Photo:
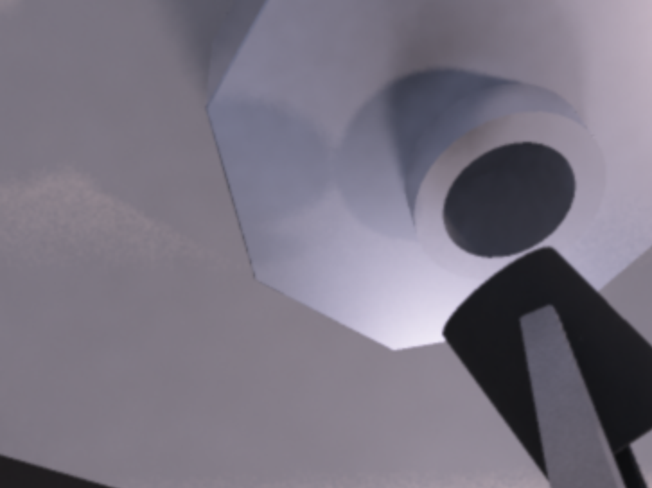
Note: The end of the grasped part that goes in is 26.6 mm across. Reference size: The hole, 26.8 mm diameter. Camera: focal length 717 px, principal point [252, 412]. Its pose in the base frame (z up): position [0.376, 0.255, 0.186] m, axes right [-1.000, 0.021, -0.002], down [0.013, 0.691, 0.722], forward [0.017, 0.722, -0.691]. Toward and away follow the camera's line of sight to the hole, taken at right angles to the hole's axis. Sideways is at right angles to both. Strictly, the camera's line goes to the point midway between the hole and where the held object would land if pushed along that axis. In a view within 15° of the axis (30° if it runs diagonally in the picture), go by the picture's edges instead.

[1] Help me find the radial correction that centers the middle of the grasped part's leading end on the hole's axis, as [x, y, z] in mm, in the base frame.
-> [-7.1, -4.4, 0.0]
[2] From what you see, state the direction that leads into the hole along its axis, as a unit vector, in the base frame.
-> [0.00, 0.00, -1.00]
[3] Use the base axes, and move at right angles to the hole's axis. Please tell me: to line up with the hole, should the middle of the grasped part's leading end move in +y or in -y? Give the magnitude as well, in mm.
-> -y, 4.4 mm
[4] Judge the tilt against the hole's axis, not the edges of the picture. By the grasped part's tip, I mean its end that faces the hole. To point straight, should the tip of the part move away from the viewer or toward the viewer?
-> away
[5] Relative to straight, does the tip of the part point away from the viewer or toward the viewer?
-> toward
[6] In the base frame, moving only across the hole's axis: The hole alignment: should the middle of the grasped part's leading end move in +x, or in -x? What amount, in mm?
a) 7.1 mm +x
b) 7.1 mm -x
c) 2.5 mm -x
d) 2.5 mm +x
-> b
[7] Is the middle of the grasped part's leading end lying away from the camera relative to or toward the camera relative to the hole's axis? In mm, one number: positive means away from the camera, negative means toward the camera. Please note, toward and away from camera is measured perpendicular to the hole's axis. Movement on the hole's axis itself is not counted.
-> 0.2
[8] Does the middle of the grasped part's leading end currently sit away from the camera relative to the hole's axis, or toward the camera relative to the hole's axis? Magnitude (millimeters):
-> away, 0.2 mm
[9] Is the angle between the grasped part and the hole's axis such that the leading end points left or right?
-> left
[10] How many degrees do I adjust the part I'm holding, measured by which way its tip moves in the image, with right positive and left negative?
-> 16°
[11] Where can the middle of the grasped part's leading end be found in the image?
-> [497, 294]
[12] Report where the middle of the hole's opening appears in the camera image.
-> [508, 203]
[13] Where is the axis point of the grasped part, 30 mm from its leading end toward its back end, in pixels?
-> [604, 420]
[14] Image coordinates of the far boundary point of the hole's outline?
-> [526, 250]
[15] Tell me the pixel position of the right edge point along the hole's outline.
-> [573, 172]
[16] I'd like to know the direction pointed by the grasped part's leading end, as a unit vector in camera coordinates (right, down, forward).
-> [-0.52, -0.79, 0.32]
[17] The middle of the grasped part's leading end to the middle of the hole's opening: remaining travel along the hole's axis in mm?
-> 25.3 mm
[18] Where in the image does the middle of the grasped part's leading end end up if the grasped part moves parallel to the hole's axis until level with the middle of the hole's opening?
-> [469, 222]
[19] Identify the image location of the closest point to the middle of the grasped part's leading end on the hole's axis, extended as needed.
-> [541, 275]
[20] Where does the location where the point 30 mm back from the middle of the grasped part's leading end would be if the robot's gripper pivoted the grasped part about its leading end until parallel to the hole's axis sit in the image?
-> [541, 408]
